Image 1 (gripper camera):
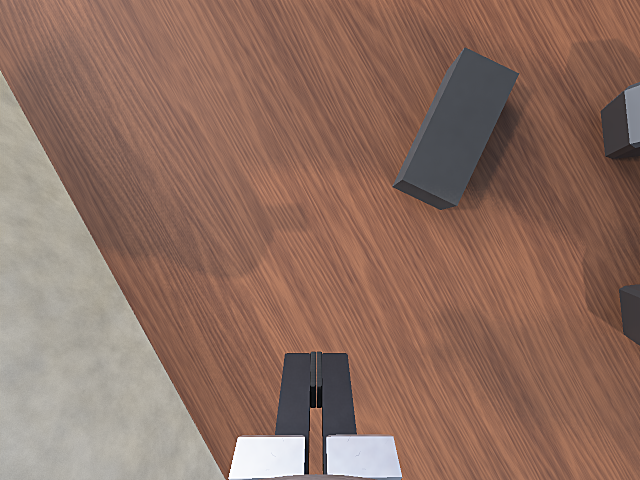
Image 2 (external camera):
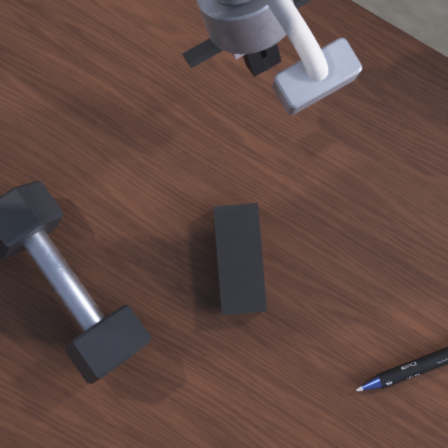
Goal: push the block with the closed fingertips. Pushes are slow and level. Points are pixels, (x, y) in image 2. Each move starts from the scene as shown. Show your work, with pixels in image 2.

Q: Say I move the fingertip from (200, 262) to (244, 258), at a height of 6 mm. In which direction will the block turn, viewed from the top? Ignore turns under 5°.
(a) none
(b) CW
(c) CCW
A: Center of mass: (239, 258)
The line of the push goes through the center of mass.
That leaves almost no lever to turn it.
Answer: a

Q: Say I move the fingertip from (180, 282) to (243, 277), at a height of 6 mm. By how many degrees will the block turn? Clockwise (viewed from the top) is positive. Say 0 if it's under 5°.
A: Center of mass: (239, 258)
Looking along the push, its line passes 18 mm right of the center of mass.
Pushing on the right turns it counterclockwise.
Answer: -26

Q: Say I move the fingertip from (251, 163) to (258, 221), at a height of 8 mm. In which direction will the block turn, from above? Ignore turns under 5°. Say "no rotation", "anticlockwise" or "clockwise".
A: Center of mass: (239, 258)
Looking along the push, its line passes 23 mm left of the center of mass.
Pushing on the left turns it clockwise.
Answer: clockwise

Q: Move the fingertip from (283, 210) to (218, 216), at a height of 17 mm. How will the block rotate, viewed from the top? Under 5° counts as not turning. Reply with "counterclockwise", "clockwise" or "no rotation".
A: Center of mass: (239, 258)
Looking along the push, its line passes 42 mm right of the center of mass.
Pushing on the right turns it counterclockwise.
Answer: counterclockwise

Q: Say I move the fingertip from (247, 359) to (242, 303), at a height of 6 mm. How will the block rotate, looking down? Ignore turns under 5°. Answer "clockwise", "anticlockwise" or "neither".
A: Center of mass: (239, 258)
The line of the push goes through the center of mass.
That leaves almost no lever to turn it.
Answer: neither
